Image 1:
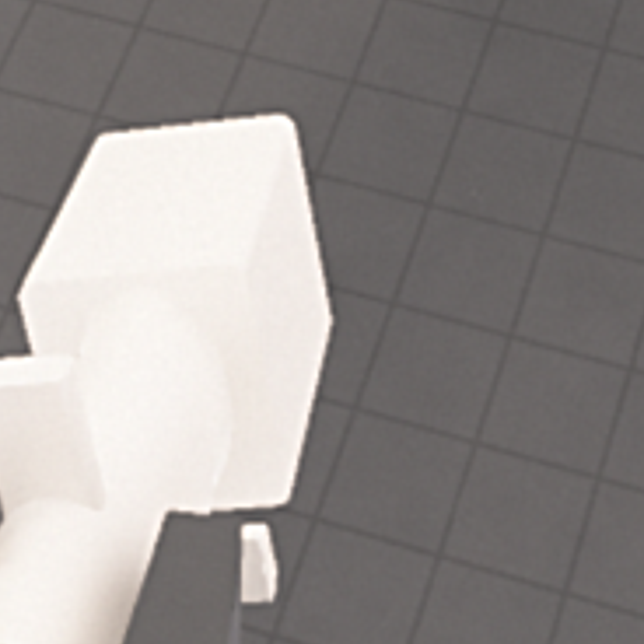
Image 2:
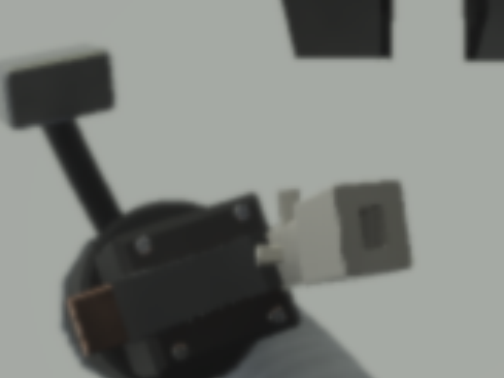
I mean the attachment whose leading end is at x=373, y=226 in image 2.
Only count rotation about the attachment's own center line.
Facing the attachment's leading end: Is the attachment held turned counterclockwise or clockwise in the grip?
Clockwise

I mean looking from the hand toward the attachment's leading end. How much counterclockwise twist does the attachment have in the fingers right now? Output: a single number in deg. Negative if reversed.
+12

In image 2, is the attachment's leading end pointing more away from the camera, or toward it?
Toward

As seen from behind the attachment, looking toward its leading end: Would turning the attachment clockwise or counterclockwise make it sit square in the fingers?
Clockwise

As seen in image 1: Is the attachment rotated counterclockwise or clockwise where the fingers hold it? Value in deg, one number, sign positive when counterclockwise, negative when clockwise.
+12
